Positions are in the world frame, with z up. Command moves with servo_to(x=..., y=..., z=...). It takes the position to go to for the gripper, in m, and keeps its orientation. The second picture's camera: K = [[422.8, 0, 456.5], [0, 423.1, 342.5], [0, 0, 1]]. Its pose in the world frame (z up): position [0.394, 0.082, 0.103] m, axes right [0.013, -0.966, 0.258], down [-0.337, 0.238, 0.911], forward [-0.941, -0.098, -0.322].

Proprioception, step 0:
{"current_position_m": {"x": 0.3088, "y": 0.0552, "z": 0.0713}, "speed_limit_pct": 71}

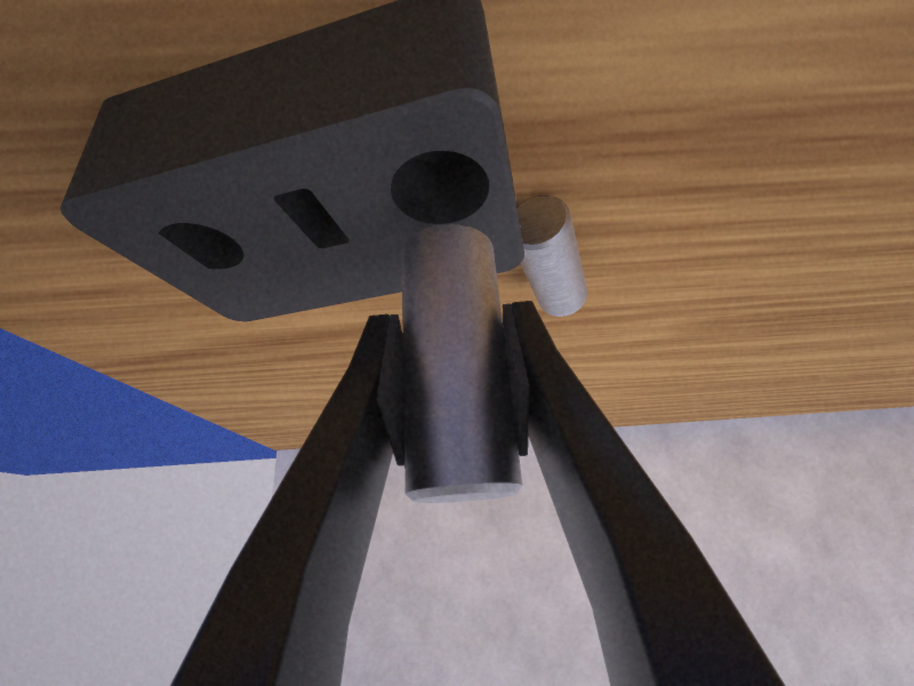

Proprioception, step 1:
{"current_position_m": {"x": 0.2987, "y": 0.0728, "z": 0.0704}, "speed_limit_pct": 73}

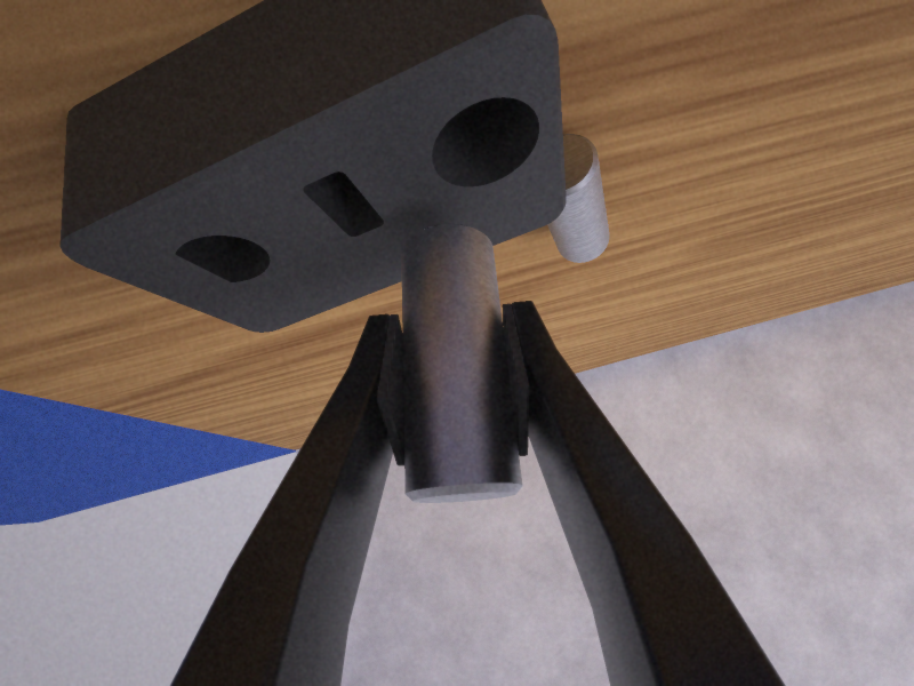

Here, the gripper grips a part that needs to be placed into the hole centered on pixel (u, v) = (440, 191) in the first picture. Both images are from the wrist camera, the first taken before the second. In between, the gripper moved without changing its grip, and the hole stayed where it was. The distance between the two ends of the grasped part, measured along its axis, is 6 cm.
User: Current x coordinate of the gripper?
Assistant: 0.2987
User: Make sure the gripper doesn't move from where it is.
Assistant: servo_to(x=0.2987, y=0.0728, z=0.0704)
